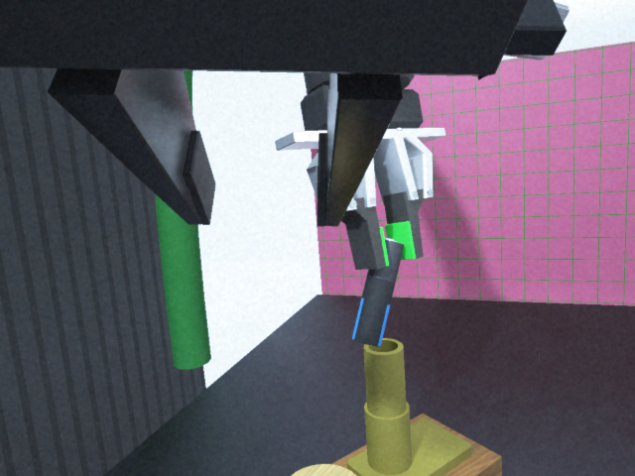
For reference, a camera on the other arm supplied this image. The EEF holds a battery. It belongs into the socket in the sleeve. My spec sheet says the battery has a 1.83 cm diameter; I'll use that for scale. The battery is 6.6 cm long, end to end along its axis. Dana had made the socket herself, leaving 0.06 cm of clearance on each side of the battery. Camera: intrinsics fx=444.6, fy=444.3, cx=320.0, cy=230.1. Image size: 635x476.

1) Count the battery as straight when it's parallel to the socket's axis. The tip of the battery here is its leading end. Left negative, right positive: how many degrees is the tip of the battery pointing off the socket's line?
-17°

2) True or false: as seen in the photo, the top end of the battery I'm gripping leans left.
False

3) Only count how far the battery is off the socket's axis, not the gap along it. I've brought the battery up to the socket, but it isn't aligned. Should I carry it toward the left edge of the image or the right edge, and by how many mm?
The right edge, 10.6 mm

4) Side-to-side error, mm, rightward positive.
-10.6 mm

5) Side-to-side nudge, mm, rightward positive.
10.6 mm

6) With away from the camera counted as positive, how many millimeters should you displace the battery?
17.1 mm

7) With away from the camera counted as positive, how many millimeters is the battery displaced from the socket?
-17.1 mm

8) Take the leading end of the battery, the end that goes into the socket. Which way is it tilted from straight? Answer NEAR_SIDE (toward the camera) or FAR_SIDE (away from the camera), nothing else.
NEAR_SIDE

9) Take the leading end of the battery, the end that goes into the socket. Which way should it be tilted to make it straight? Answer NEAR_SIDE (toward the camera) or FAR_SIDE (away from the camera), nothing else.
FAR_SIDE
